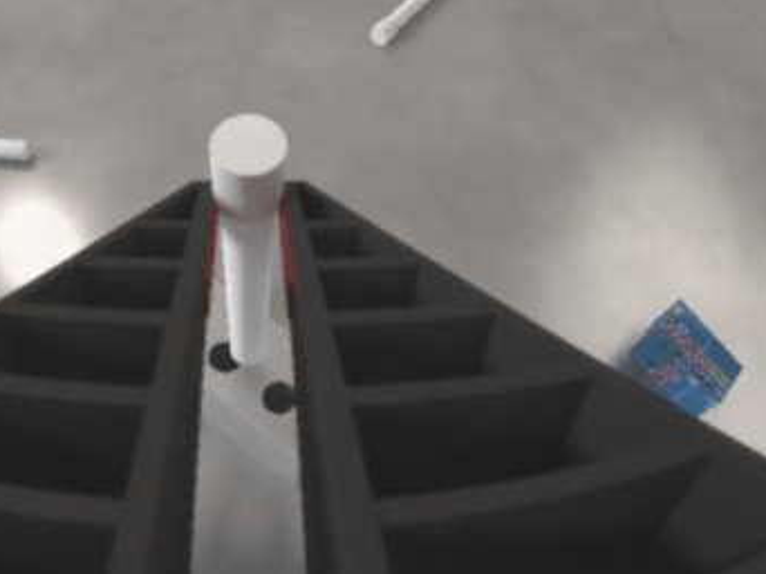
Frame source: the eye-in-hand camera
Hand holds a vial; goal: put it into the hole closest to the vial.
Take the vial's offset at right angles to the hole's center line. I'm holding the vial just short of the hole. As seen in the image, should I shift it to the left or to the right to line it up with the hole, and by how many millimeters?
To the left, 6 mm

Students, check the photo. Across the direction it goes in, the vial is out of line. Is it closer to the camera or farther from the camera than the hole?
Closer
